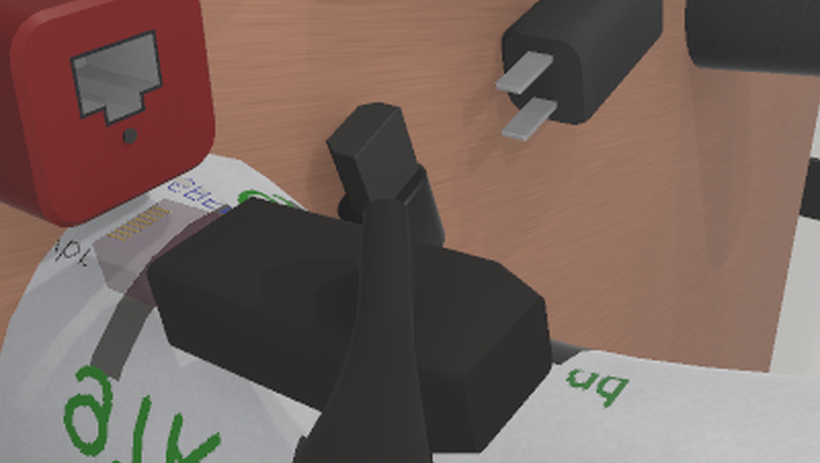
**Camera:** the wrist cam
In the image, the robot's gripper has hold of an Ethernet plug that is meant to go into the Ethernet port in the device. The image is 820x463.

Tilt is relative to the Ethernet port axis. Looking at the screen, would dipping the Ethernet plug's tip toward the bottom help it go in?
No

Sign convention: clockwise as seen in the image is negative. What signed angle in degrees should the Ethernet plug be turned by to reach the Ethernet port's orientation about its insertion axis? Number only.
-6

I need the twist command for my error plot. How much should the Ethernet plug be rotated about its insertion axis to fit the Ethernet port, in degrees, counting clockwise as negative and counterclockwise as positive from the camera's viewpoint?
-6°

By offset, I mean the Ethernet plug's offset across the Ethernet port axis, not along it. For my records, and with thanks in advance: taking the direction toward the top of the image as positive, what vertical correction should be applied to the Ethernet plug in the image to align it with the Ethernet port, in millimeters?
+19.3 mm

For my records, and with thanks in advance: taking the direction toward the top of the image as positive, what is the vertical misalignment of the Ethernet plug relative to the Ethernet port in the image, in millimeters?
-19.3 mm

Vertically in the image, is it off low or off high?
Low

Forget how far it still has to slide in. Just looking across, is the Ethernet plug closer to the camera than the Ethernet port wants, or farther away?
farther away

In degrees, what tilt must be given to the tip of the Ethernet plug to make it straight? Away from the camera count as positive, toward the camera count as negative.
-5°

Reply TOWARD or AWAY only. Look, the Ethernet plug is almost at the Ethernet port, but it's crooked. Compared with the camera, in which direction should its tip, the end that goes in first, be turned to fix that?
TOWARD
